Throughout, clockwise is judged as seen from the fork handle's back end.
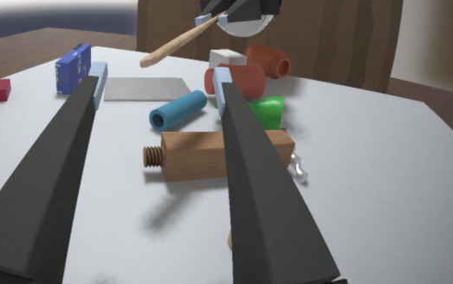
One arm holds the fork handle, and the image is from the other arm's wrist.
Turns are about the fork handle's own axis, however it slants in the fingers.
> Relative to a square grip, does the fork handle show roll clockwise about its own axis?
Yes
